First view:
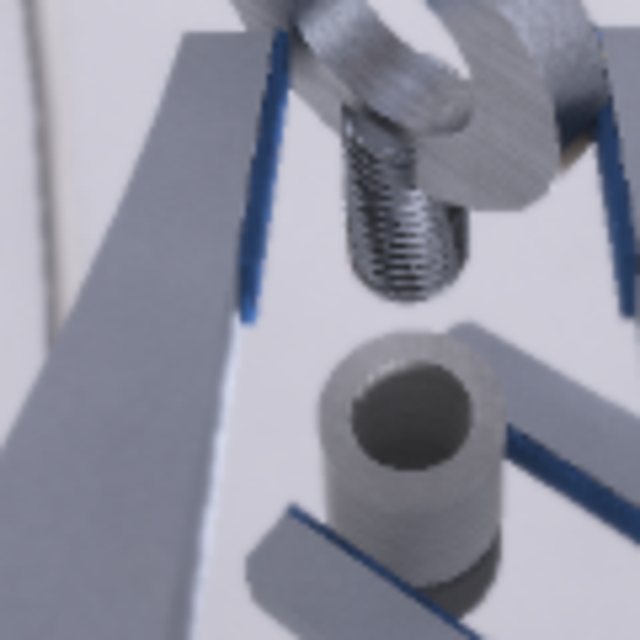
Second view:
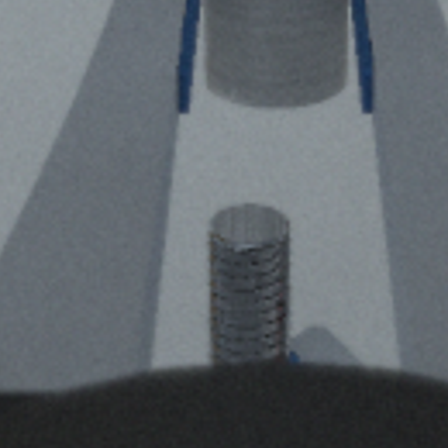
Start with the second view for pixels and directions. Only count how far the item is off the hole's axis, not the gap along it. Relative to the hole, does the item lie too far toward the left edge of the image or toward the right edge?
It lies too far toward the left edge.
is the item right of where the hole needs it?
no
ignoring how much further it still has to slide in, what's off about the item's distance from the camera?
it's too far
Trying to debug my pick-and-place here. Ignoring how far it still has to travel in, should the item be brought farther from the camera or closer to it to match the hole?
Closer
